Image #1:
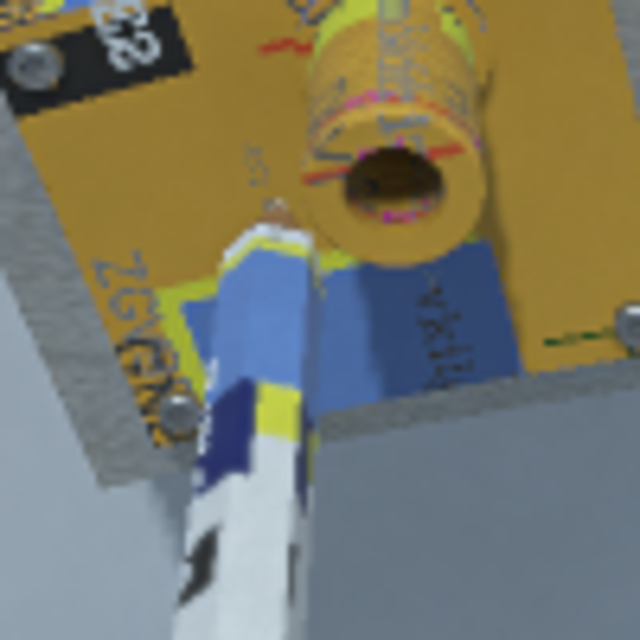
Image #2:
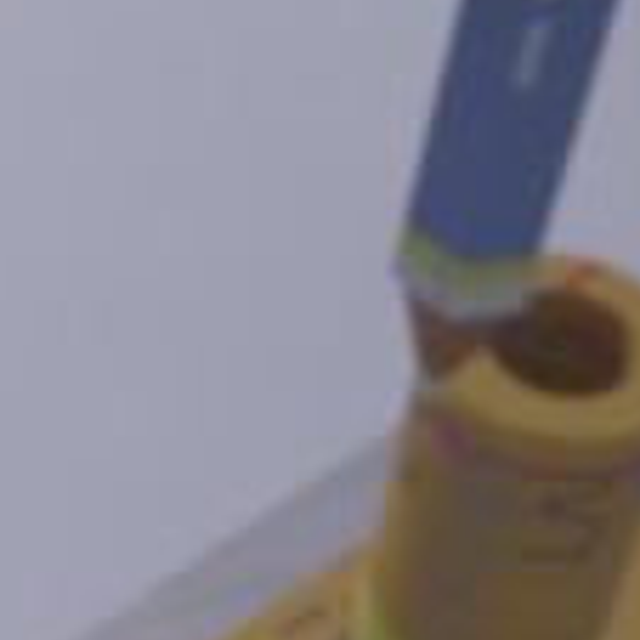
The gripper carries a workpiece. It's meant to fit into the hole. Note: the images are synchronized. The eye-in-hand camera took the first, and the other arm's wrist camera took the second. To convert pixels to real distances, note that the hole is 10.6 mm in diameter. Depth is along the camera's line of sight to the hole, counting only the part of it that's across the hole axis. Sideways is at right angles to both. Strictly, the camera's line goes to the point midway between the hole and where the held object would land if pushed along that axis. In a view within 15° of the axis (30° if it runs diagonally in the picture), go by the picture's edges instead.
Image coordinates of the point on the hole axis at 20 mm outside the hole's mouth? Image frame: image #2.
(628, 125)
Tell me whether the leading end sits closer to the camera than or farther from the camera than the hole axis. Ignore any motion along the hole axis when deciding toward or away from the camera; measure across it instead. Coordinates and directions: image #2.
closer
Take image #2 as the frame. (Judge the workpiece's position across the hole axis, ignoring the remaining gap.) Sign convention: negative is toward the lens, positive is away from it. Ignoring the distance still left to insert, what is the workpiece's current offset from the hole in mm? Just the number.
-9
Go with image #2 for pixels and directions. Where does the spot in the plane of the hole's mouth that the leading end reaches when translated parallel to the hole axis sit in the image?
(425, 403)
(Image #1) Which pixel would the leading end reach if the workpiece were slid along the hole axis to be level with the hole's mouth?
(279, 199)
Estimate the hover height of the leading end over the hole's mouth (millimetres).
1
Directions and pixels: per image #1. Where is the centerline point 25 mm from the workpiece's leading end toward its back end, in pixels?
(267, 333)
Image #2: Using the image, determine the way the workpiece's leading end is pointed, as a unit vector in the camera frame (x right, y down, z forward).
[0.00, 0.61, 0.79]
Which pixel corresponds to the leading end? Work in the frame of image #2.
(428, 392)
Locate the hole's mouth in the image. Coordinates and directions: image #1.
(394, 191)
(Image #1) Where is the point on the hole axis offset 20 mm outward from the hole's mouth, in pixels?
(395, 287)
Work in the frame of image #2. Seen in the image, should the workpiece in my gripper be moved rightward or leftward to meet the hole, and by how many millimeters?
Rightward, 8 mm
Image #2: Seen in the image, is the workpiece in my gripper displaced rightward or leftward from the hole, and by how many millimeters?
Leftward, 8 mm
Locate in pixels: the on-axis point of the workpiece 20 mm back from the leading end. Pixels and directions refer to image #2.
(488, 180)
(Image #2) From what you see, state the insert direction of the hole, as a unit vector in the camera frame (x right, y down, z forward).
[0.01, 0.63, 0.78]
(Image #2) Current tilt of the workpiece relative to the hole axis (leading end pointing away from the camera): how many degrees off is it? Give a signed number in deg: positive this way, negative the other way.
1
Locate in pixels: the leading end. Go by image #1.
(279, 204)
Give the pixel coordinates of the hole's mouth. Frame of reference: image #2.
(562, 342)
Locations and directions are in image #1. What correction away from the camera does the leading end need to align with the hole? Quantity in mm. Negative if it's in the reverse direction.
-2
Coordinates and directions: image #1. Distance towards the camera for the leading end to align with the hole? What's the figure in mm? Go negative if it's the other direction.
2
